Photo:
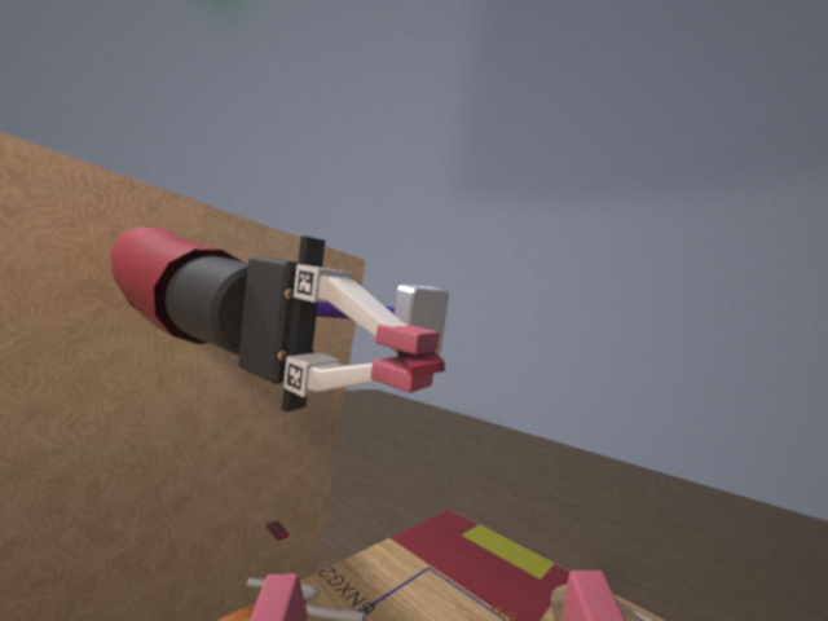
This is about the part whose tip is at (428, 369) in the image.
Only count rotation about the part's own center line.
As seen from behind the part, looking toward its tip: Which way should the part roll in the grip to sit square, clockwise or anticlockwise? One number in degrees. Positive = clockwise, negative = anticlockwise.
-15
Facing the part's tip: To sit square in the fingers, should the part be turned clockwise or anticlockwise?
Clockwise
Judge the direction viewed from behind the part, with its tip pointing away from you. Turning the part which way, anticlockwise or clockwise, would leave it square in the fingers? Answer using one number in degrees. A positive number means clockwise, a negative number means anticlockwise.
-15
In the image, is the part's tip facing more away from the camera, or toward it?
Toward
